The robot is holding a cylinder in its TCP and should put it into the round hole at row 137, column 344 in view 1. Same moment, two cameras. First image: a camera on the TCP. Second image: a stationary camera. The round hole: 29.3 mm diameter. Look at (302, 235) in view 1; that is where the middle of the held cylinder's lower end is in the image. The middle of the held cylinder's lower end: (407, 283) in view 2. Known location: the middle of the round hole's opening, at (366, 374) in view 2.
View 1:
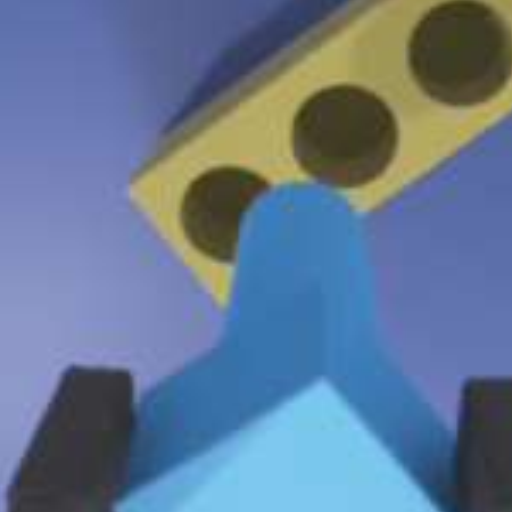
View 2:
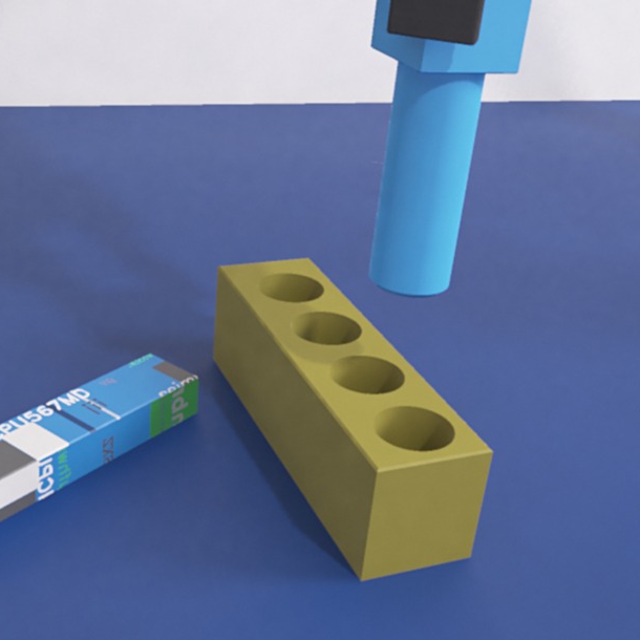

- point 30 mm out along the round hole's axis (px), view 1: (343, 170)
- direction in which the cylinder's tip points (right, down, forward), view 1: [0.05, -0.21, 0.98]
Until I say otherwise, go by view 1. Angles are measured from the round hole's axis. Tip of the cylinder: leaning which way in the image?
Left
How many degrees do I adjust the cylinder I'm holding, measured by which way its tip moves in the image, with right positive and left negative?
2°
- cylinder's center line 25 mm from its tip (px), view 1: (301, 280)
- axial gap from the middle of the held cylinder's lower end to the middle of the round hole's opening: 44.2 mm
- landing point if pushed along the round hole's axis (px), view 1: (310, 176)
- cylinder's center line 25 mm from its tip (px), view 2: (418, 215)
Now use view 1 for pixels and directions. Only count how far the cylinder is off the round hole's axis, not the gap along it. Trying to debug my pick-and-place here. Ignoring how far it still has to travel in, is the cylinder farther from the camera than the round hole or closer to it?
Farther
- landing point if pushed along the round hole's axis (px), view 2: (391, 391)
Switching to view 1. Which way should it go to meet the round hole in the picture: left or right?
Right
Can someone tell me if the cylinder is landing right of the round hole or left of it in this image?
It's landing left of it.
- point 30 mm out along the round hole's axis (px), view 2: (376, 303)
